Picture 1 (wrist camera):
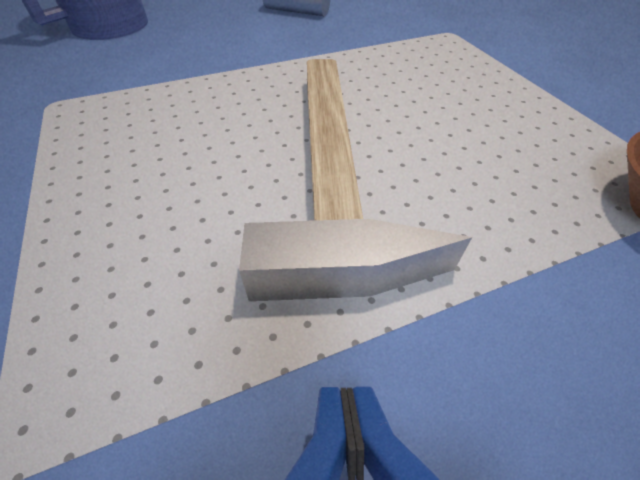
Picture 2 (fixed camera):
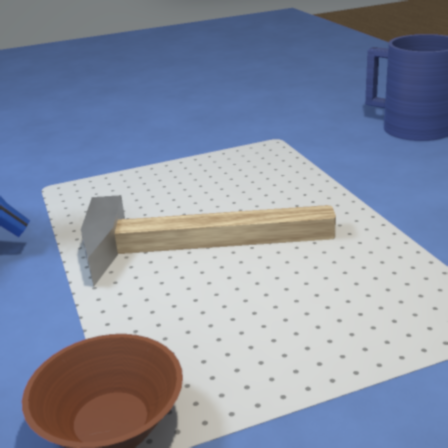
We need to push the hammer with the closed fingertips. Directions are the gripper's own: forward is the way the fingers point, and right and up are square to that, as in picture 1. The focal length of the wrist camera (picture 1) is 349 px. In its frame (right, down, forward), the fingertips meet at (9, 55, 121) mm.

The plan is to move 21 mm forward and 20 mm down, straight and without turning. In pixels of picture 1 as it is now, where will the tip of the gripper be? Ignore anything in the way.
(341, 418)

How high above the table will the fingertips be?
-8 mm

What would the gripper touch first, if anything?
The table

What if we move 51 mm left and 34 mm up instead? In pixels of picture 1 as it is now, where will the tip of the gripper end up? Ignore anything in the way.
(194, 303)
